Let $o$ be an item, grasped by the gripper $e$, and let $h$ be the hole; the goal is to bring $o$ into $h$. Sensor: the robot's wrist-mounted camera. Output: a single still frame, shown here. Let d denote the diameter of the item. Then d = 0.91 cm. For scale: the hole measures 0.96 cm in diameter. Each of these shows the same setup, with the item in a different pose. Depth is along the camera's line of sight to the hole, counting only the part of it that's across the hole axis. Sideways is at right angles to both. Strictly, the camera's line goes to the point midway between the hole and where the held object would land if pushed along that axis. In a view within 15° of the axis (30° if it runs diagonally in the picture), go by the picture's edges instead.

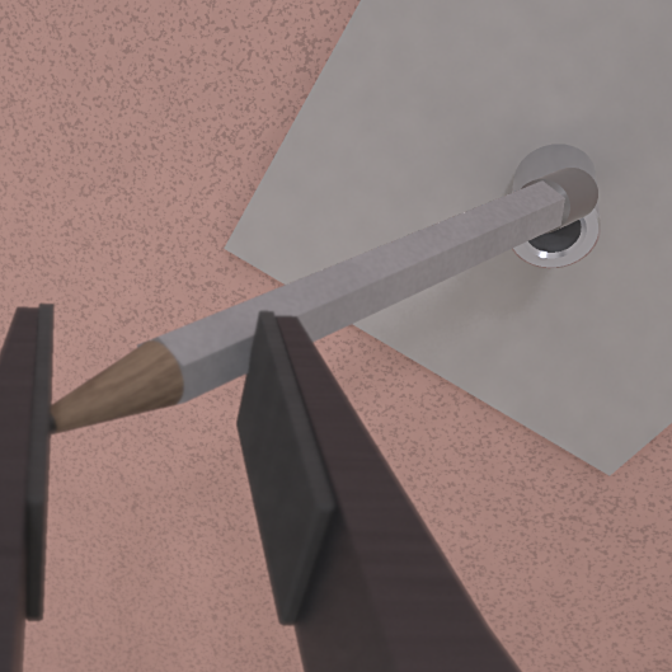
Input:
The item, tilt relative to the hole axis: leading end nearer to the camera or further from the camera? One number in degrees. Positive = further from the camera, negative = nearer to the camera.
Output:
7.8
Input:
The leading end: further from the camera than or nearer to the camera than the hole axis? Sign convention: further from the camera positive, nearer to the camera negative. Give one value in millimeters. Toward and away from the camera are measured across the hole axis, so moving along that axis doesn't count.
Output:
-12.1
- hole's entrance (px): (552, 231)

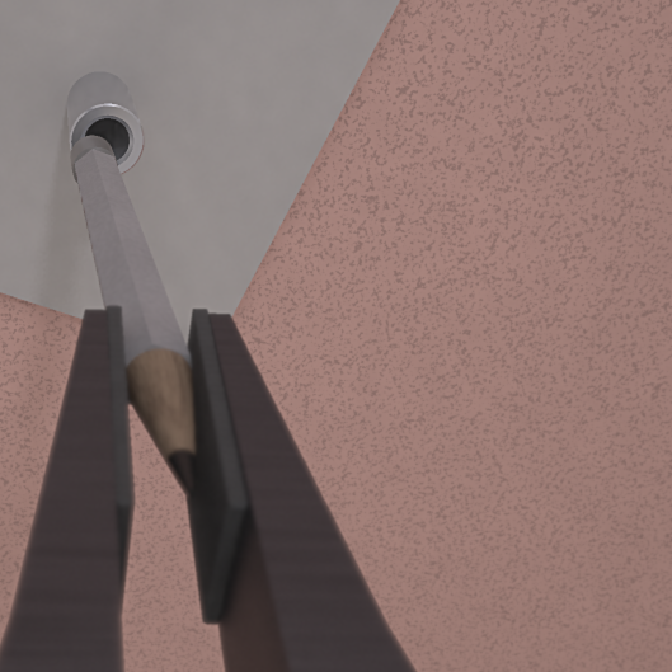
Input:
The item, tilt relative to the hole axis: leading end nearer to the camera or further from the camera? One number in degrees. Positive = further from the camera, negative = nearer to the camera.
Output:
2.0
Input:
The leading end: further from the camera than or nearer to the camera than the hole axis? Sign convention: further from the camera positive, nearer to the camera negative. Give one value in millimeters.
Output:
1.7
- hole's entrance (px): (107, 142)

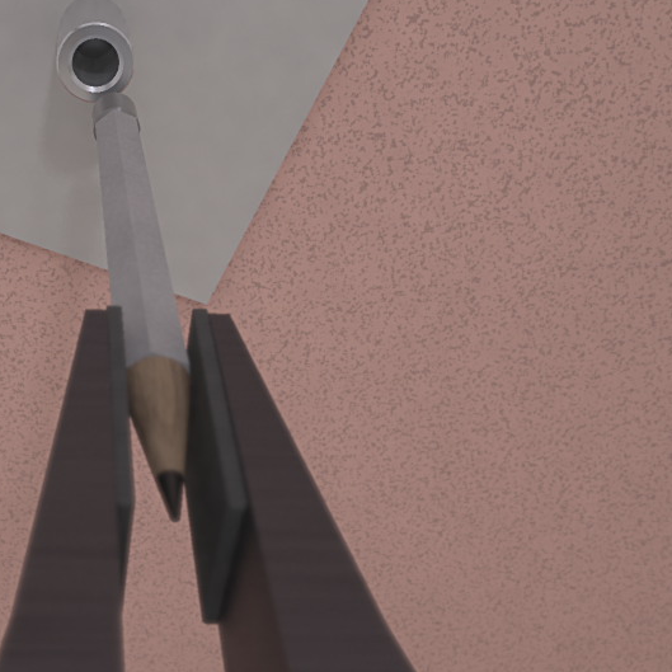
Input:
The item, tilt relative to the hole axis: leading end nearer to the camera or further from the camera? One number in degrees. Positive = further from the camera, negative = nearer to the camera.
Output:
-1.5
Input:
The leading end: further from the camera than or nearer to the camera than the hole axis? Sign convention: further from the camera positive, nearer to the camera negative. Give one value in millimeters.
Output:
9.6
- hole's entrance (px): (95, 63)

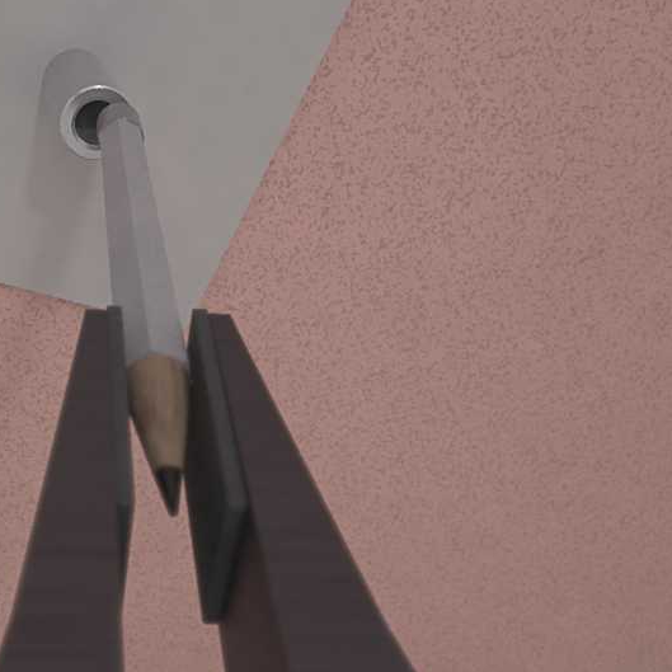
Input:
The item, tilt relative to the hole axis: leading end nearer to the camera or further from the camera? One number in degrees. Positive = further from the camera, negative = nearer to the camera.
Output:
5.3
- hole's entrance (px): (98, 124)

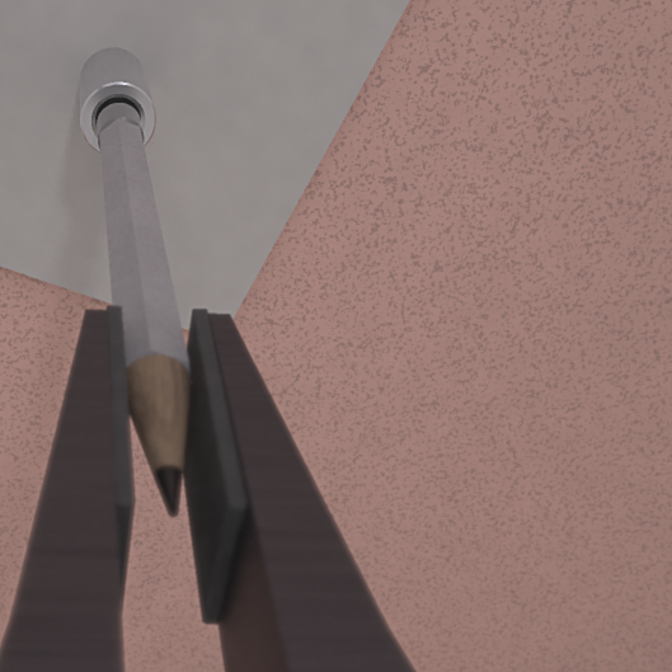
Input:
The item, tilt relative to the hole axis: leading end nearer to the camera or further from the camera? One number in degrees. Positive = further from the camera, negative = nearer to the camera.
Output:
0.0
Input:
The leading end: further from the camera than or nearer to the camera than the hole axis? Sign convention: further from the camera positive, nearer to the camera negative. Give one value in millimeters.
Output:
0.0
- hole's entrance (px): (118, 121)

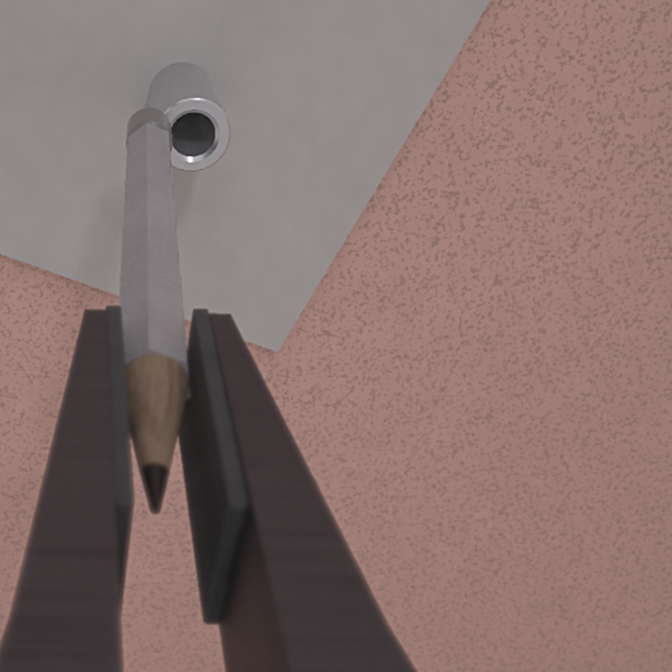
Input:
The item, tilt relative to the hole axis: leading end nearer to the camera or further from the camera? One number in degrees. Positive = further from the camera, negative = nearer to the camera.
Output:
1.1
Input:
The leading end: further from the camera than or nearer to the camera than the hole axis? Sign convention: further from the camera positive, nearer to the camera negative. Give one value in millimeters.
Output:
-4.8
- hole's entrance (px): (193, 136)
